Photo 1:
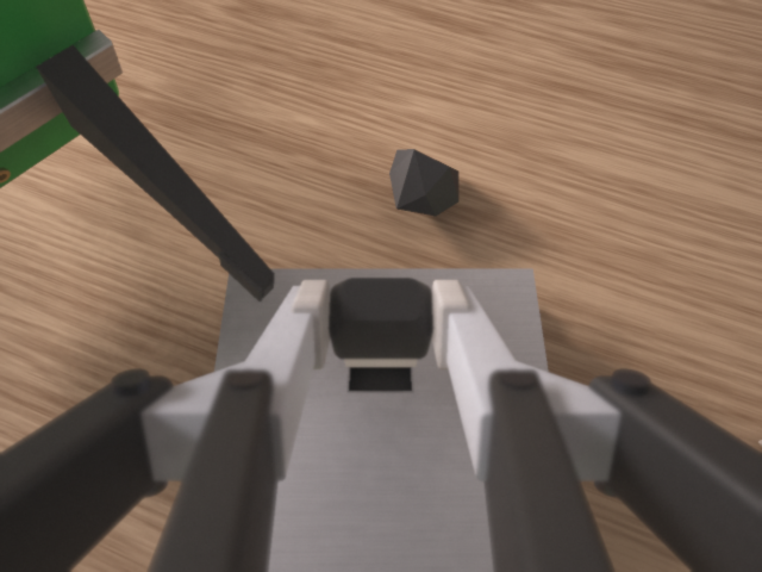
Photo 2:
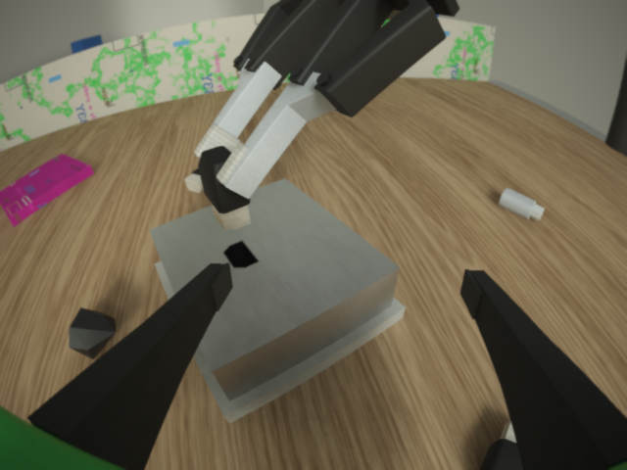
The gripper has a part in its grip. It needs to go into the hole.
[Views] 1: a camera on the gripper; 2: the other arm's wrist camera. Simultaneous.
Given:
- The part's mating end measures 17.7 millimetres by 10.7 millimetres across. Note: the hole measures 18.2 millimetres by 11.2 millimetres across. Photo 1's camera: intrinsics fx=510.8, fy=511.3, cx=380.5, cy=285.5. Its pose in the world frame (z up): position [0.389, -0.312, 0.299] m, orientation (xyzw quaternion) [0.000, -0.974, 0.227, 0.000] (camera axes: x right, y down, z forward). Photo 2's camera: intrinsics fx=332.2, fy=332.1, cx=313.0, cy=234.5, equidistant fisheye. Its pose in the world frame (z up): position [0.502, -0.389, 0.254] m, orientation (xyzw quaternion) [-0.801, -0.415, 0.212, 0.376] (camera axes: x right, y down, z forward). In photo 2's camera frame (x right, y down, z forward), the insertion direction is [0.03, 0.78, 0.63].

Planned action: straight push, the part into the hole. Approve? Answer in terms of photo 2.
Yes. It's lined up and straight, so push it straight in.
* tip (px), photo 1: (380, 347)
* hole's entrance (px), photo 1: (380, 371)
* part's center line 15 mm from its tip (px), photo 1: (380, 325)
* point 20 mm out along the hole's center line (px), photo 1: (380, 349)
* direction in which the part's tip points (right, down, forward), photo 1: [0.00, 0.44, 0.90]
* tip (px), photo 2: (230, 218)
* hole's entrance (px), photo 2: (239, 255)
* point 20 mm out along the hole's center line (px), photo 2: (231, 220)
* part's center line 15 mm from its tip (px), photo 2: (224, 187)
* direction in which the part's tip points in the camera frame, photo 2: [0.03, 0.78, 0.63]
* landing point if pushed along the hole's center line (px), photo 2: (238, 255)
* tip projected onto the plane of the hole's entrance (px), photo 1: (380, 371)
